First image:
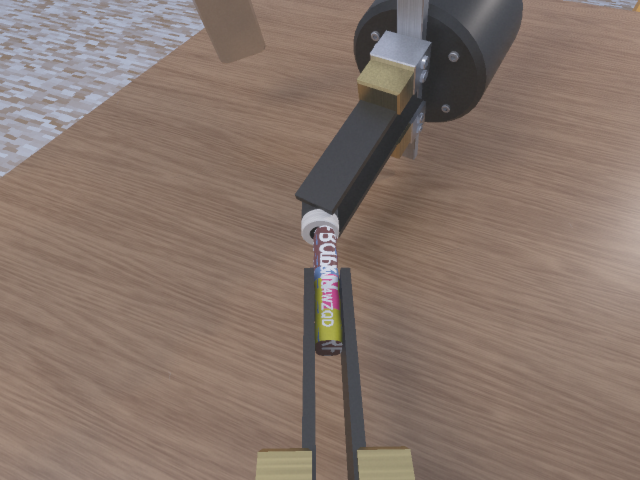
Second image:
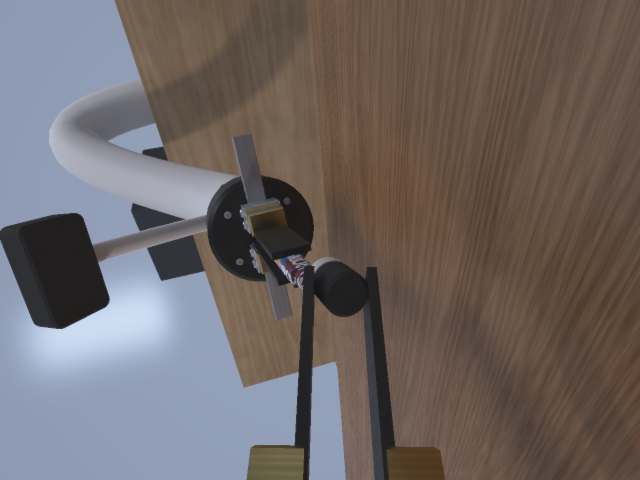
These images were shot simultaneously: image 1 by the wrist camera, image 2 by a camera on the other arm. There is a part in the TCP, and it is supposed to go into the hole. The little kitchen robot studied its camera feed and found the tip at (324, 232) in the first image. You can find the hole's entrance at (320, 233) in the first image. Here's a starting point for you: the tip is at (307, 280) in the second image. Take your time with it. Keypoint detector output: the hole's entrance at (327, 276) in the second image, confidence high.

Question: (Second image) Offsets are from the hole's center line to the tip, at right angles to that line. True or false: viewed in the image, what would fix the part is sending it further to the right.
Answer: True
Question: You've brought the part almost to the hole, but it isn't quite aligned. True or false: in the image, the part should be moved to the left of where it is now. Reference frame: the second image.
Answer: False
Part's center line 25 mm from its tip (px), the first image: (326, 279)
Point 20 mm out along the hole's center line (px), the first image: (321, 268)
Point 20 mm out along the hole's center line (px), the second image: (313, 264)
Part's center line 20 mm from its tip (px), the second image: (296, 268)
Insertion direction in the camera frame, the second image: [0.29, 0.20, -0.93]
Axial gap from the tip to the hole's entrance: 6 mm
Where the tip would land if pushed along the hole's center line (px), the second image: (311, 285)
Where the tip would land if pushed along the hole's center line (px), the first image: (324, 222)
